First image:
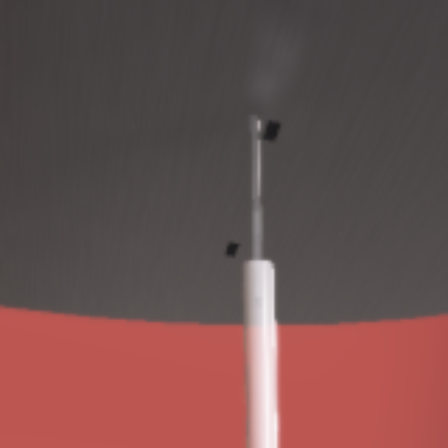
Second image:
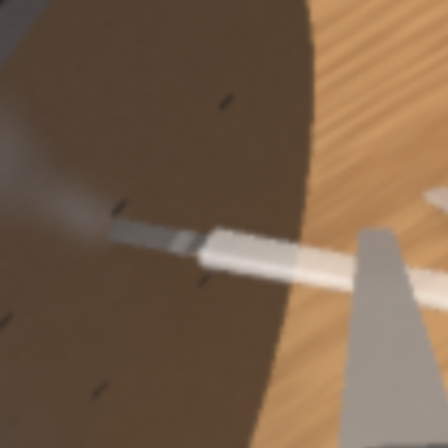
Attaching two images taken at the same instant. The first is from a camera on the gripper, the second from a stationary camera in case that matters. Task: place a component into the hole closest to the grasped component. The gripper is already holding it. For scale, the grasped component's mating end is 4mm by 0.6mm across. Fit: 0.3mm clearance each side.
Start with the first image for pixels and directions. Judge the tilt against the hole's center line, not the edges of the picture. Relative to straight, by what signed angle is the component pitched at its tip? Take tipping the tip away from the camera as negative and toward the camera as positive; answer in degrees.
+2°

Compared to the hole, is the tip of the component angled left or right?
Left.

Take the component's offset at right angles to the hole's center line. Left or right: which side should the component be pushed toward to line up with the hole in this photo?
right

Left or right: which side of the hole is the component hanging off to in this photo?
left

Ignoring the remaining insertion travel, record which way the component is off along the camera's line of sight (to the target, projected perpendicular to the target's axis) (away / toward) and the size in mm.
Toward, 2.9 mm

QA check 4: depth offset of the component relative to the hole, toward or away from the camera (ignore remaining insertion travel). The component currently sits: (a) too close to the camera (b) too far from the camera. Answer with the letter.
a
